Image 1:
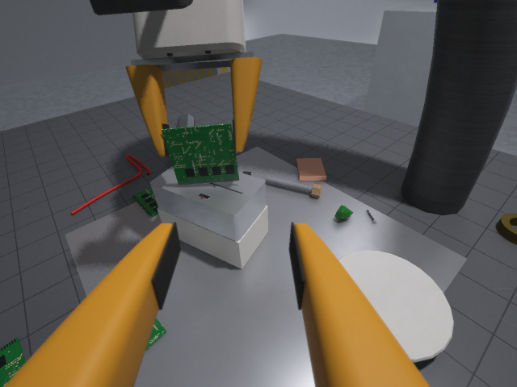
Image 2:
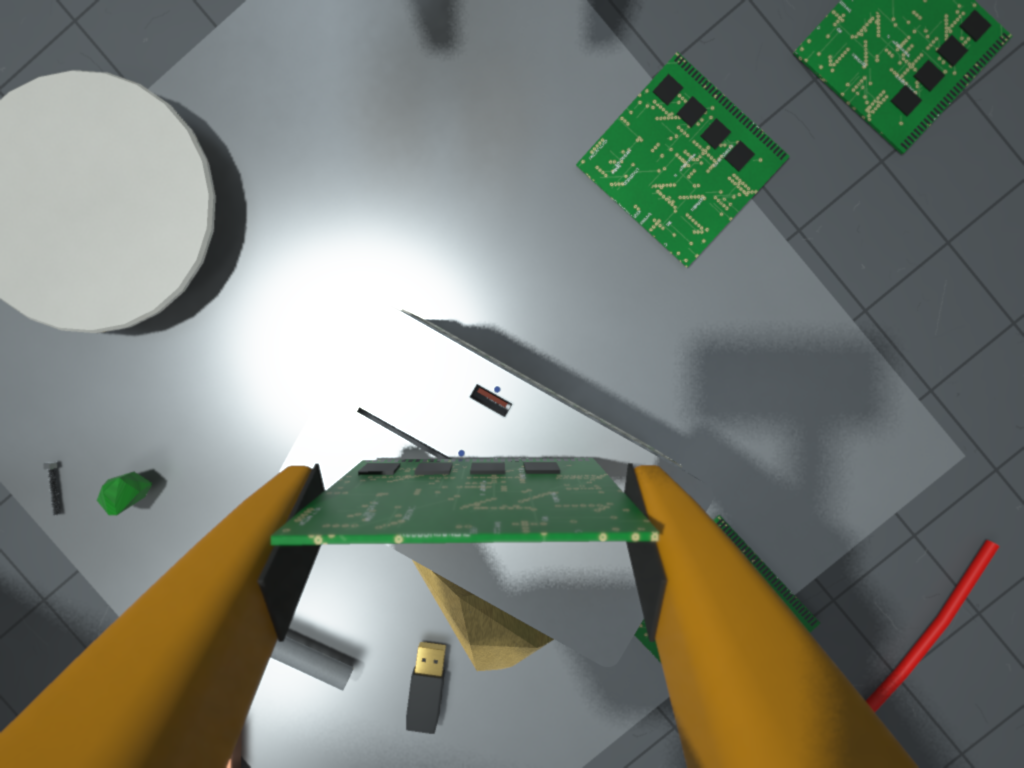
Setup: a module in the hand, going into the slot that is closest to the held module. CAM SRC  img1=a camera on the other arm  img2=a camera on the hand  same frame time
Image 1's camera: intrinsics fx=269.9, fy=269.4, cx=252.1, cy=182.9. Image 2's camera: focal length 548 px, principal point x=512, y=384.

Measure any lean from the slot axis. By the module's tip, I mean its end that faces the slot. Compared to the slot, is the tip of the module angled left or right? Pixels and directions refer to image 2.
Left.
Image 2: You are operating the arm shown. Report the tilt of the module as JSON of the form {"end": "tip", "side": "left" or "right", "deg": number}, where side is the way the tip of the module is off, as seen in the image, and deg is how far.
{"end": "tip", "side": "left", "deg": 2.5}
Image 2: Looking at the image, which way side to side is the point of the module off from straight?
Left
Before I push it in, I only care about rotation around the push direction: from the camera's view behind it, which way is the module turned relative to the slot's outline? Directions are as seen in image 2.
Counterclockwise
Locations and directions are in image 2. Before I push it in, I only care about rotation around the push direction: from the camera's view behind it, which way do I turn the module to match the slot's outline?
Clockwise
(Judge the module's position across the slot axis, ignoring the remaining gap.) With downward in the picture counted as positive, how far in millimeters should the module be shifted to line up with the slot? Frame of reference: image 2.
+1.7 mm
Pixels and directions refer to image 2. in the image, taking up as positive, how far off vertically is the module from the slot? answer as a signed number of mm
+1.7 mm
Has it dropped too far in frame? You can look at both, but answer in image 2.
No
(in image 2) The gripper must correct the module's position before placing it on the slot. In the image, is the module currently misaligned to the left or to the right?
To the right
